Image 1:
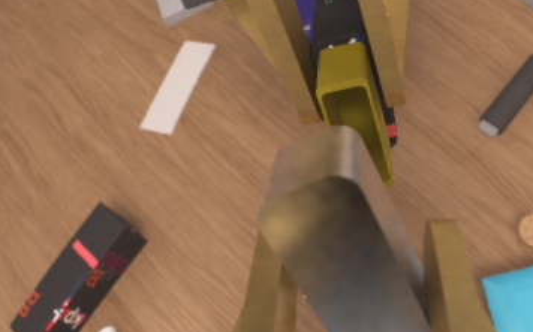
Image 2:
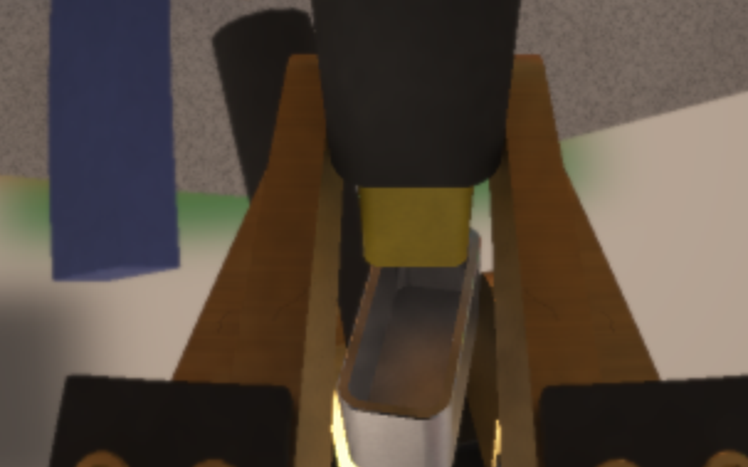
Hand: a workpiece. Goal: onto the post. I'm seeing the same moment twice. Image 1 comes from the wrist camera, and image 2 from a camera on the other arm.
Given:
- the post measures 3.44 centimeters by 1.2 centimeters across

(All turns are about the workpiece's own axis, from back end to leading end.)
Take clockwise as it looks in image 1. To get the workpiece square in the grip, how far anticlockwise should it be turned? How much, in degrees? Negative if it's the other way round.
-22
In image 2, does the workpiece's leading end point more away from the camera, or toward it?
toward
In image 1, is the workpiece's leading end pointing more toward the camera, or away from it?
away
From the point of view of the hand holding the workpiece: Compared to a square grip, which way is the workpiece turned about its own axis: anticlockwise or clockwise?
anticlockwise
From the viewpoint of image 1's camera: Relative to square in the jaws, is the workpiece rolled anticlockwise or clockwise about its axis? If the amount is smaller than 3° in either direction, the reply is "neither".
anticlockwise
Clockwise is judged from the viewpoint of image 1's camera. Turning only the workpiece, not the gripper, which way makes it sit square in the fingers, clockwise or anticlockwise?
clockwise
